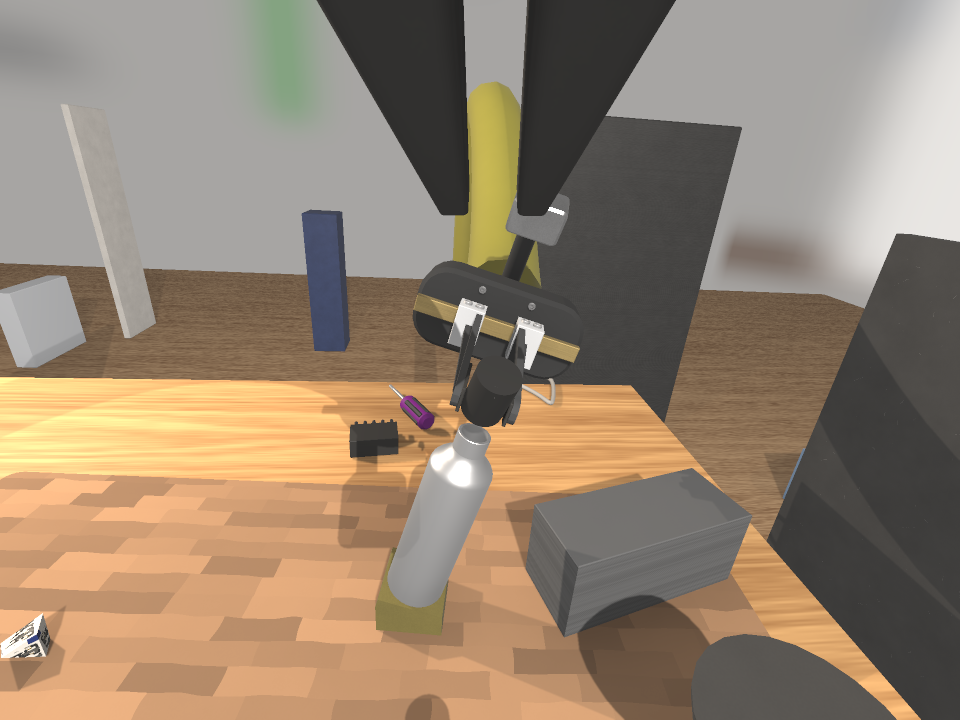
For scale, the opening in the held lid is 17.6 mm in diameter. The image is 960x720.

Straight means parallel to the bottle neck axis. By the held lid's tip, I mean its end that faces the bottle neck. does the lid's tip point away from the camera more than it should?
yes
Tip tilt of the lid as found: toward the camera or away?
As found, the tip is tilted 25° away from the camera.
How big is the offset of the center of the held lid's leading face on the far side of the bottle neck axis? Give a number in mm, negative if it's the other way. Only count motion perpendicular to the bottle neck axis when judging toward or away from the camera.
-1.8
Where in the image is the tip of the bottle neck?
[474, 433]
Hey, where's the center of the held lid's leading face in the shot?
[481, 407]
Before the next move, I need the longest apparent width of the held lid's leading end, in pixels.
44 px
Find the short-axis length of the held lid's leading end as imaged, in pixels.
35 px
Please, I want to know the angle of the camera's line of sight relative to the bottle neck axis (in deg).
58°
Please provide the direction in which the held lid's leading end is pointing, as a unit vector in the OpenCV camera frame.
[-0.28, 0.60, 0.75]
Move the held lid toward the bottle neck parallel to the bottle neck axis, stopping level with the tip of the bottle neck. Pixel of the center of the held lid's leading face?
[471, 433]
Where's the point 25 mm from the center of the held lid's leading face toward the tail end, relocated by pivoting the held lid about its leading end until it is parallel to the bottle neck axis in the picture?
[500, 361]
